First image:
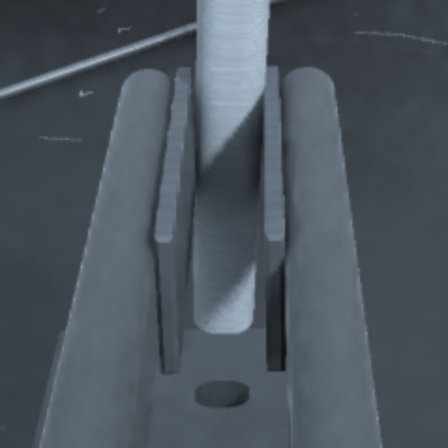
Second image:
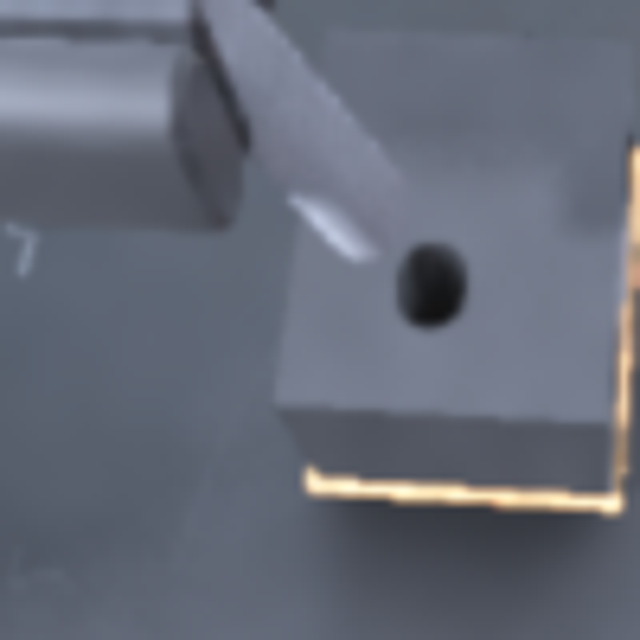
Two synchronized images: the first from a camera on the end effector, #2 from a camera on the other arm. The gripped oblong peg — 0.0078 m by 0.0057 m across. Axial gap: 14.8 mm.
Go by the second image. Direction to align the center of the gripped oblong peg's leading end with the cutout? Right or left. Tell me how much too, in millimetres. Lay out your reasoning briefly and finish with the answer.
Tip at (371, 211), cutout at (431, 285)
Gap along the axis ≈ 14.8 mm
Pushed straight in, it lands at (396, 290)
Its miss has a component of 35.0 px left
Scale that way ≈ 11.89 px/mm
Offset = 35.0 / 11.89 = 2.9 mm
Answer: 2.9 mm right

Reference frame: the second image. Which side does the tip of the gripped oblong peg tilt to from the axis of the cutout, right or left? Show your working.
Tip at (371, 211)
20 mm back along its center line: (257, 90)
If it were straight, that would be at (327, 74)
The difference has a component of 71.4 px left
At about 15.35 px/mm, that's 71.4 / 15.35 = 4.7 mm
Its back end leans asin(4.7 / 20) = 14° that way, so its tip points right
Answer: Right

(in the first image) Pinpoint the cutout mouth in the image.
(222, 394)

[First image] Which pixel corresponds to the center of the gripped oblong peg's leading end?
(223, 317)

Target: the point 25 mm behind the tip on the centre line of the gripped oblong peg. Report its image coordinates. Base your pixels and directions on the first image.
(227, 176)

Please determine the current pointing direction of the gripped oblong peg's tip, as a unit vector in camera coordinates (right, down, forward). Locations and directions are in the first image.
[-0.06, 0.79, 0.62]

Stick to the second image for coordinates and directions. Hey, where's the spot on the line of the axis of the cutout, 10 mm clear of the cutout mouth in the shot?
(417, 233)

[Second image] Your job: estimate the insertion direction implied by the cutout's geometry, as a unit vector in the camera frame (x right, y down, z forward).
[0.07, 0.37, 0.93]

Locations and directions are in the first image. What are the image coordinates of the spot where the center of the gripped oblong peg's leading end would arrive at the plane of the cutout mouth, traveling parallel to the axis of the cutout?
(226, 407)

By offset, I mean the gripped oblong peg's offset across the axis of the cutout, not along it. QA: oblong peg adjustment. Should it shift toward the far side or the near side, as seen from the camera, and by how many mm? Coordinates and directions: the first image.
Far side, 2.9 mm

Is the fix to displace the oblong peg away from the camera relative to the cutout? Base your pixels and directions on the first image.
Yes
